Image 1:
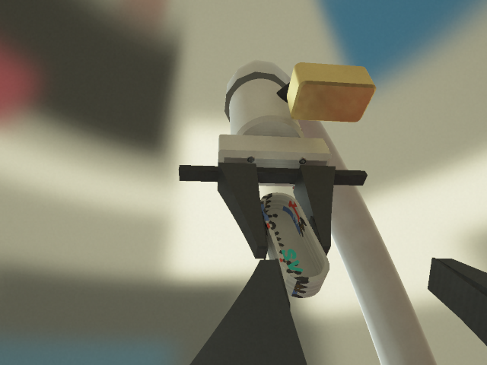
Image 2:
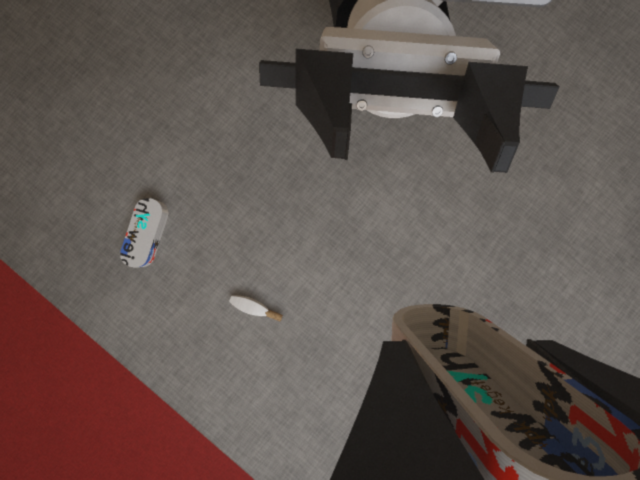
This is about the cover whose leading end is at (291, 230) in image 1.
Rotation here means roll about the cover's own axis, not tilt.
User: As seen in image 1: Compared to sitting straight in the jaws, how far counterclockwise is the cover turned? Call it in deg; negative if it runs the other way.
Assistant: 9
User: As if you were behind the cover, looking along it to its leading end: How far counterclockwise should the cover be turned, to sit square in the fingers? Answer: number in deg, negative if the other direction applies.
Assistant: 9
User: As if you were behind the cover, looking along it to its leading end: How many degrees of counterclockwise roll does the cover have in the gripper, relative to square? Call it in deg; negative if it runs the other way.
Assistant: -9
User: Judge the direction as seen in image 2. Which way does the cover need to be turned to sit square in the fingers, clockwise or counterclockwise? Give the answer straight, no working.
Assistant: Clockwise
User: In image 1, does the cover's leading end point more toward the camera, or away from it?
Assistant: Toward
